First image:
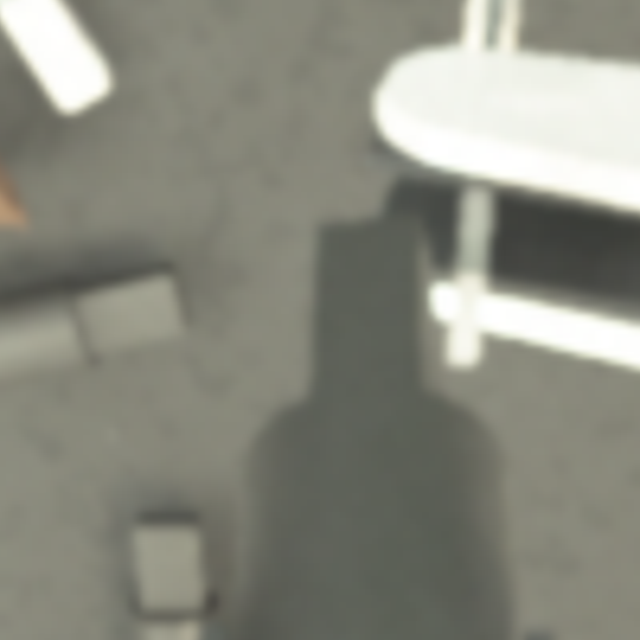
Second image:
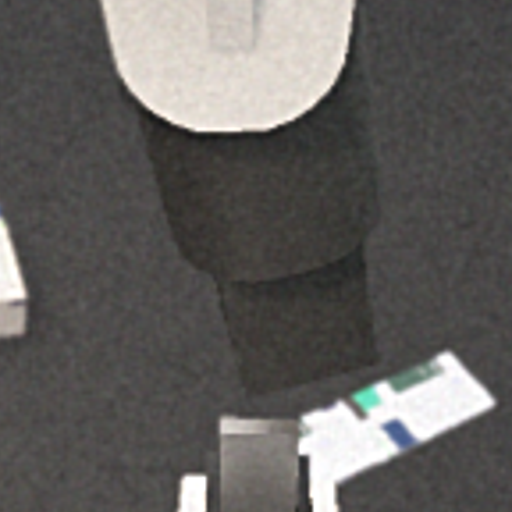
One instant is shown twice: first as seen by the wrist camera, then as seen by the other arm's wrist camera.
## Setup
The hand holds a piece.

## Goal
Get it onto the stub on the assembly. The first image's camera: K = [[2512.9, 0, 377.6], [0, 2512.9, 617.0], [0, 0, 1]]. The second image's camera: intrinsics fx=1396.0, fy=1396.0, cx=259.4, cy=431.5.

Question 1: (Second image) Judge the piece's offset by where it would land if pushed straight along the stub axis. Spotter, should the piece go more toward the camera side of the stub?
Yes
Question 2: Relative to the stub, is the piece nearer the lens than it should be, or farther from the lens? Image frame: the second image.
Farther
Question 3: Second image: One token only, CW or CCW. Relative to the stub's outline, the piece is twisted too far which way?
CCW
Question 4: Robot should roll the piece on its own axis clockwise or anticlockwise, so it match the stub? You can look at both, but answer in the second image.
clockwise
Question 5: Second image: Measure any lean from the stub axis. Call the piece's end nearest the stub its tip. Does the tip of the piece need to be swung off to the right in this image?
No.
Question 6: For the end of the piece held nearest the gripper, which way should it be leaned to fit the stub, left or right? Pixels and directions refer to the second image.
right
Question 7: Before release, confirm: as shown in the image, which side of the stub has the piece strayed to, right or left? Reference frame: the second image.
Right
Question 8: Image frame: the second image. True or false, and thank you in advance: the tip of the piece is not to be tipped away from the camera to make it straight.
True
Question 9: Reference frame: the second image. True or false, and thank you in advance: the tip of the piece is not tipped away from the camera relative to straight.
False
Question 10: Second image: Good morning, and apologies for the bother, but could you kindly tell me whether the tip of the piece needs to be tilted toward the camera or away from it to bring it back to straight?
Toward
